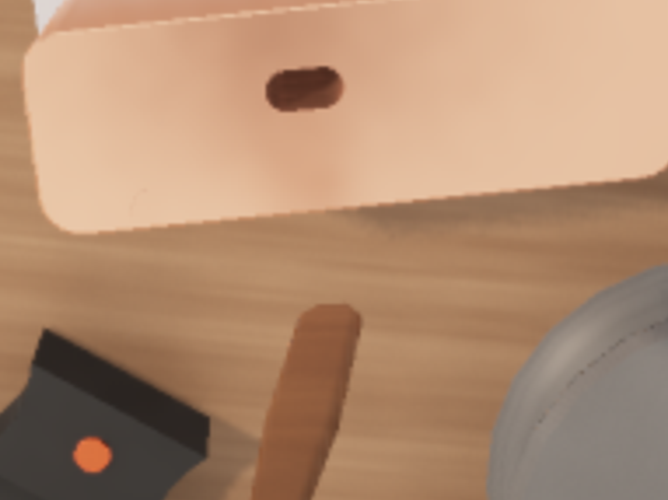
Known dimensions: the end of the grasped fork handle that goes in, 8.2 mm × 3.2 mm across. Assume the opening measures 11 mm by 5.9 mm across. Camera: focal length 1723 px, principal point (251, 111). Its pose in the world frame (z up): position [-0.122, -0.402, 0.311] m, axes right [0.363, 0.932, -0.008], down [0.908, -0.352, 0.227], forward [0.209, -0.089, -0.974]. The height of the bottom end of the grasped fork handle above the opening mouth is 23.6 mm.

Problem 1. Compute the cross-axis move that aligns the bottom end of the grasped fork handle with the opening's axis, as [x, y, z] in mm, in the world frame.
[-23.4, 5.6, 0.0]

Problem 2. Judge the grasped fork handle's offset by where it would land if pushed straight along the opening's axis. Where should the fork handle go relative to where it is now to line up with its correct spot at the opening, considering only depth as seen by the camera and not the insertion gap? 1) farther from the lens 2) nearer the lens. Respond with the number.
2

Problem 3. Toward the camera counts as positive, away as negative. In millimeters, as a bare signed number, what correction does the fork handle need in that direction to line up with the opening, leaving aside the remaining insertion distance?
24
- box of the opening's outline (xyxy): [265, 66, 344, 111]
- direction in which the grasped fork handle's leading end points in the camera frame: [0.14, -0.24, 0.96]
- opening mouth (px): (304, 89)
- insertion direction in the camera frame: [0.01, -0.23, 0.97]
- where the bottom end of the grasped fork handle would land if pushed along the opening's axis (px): (326, 254)
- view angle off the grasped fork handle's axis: 21°
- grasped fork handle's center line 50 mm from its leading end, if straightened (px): (352, 480)

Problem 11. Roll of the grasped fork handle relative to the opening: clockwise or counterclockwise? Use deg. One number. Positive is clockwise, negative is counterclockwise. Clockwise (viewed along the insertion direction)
1

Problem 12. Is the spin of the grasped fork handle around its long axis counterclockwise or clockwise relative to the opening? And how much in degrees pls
clockwise, 1°

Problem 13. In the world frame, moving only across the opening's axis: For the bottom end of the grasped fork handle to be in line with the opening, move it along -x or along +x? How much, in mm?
-x, 23 mm
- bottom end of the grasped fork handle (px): (333, 310)

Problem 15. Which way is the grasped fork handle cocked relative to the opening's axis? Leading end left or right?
right

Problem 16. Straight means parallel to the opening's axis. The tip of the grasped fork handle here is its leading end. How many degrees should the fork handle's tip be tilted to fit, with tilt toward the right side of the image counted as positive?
-8°
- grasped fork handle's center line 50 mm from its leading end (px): (284, 486)

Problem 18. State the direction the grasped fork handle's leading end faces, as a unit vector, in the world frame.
[0.03, 0.13, -0.99]
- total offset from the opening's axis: 24 mm
